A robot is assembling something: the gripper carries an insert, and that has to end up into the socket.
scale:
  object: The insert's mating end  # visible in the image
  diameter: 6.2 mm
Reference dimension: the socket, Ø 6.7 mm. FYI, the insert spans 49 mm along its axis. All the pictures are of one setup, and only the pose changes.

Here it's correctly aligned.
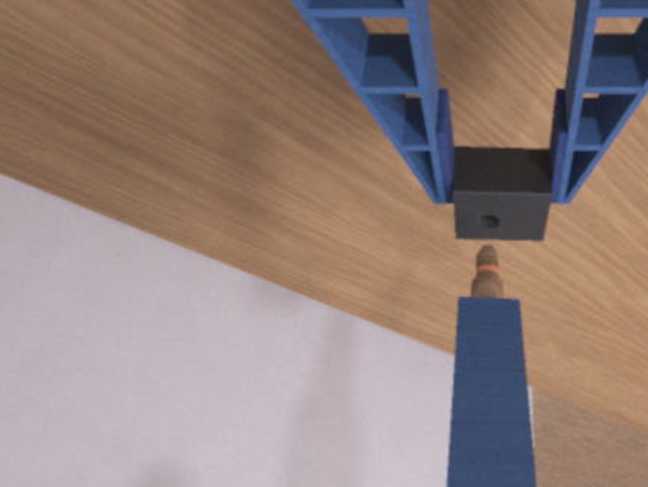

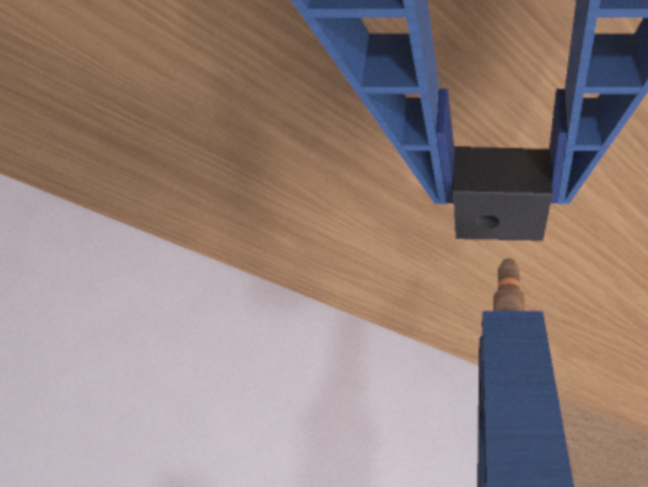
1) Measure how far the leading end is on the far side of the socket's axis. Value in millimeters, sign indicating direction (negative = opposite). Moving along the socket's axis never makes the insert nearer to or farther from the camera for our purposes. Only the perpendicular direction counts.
3.6

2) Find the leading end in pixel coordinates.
(508, 261)

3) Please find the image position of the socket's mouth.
(487, 222)

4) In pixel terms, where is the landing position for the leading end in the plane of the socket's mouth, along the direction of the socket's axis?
(508, 229)

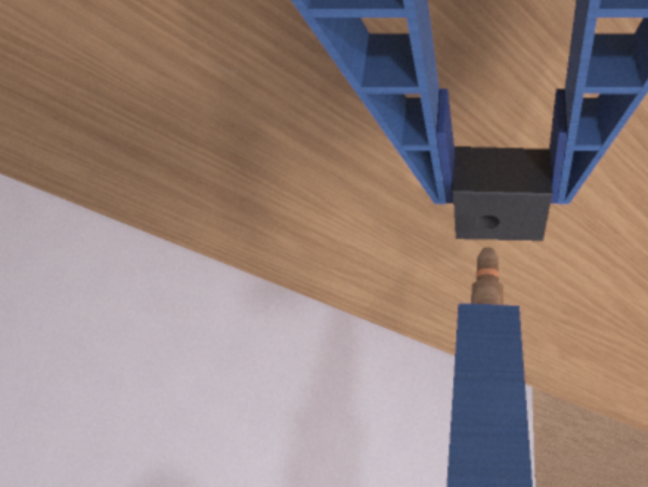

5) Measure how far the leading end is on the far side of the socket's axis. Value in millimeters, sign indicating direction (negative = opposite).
-0.1

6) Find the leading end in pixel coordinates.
(488, 250)

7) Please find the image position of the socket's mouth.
(487, 222)

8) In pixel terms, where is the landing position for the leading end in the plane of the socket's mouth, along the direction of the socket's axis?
(488, 222)
